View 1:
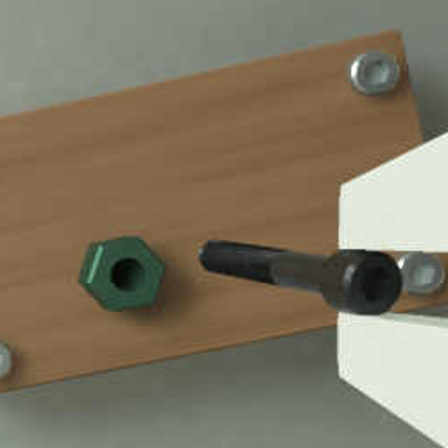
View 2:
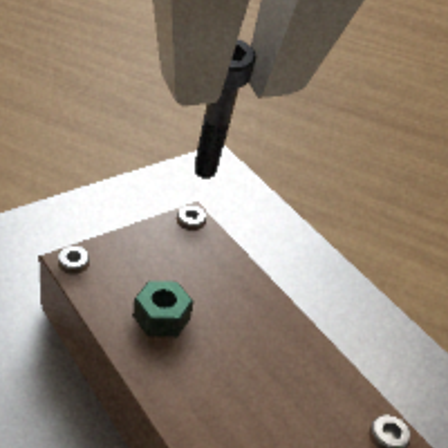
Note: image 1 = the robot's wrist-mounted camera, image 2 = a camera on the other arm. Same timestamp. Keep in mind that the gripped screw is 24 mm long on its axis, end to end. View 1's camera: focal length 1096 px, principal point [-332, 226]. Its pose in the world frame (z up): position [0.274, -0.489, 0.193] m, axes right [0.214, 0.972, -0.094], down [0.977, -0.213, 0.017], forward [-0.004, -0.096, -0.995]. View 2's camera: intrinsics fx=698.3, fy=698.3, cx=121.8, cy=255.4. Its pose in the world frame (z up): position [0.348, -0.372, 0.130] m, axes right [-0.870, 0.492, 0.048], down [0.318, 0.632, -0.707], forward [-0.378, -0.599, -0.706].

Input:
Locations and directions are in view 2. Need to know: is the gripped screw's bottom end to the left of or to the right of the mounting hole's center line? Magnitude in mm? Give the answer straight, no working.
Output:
4 mm right
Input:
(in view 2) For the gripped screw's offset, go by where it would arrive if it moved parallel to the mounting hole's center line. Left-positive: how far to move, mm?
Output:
4 mm
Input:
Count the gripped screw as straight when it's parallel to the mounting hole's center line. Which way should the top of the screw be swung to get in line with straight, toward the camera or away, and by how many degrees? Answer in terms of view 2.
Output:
Away from the camera, 13°
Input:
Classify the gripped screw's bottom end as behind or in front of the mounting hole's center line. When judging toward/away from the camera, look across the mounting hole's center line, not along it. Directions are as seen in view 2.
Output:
Behind
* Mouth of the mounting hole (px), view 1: [127, 274]
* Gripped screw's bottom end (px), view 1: [213, 255]
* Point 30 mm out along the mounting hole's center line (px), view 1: [212, 290]
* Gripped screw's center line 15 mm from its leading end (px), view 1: [305, 272]
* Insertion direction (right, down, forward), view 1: [0.09, -0.02, 1.00]
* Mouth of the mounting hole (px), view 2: [164, 298]
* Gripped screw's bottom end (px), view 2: [205, 170]
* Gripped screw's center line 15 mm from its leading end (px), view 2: [221, 103]
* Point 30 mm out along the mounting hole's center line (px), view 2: [181, 172]
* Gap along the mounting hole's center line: 30 mm
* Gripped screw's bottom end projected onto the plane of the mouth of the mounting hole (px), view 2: [184, 295]
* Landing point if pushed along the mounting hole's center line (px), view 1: [129, 246]
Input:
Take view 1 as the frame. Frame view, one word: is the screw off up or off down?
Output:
up
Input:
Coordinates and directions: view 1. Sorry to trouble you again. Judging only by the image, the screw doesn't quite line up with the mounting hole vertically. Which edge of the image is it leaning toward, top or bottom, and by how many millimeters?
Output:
Top, 4 mm
